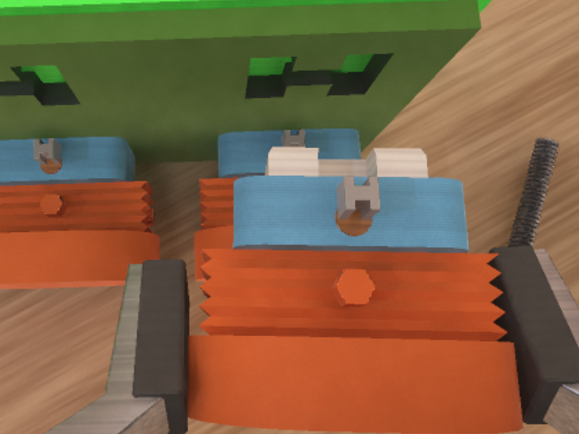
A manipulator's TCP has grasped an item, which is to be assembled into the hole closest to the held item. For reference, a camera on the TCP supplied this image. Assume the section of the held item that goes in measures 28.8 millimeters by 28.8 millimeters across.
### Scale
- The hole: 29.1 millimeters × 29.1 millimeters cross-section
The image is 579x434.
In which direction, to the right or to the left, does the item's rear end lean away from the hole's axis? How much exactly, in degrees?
3° left

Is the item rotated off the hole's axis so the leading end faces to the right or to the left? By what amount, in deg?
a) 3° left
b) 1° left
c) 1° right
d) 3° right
d

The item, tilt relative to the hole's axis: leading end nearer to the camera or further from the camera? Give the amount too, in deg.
4° further
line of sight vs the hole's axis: 73°
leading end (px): (336, 165)
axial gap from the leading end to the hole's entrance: 21.4 mm
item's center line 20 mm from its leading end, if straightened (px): (344, 266)
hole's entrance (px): (312, 78)

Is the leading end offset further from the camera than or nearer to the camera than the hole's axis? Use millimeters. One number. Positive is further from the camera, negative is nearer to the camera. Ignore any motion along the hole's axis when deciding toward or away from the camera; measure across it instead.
-7.2

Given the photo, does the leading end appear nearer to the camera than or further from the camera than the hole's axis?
nearer
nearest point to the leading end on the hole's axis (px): (320, 172)

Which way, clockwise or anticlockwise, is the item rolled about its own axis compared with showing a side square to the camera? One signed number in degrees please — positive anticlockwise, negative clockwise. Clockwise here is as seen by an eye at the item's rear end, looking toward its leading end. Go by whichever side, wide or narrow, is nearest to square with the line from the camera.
-8

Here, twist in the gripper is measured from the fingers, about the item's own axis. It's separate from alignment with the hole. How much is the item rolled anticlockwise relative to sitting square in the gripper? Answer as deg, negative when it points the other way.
0
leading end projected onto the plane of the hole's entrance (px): (327, 66)
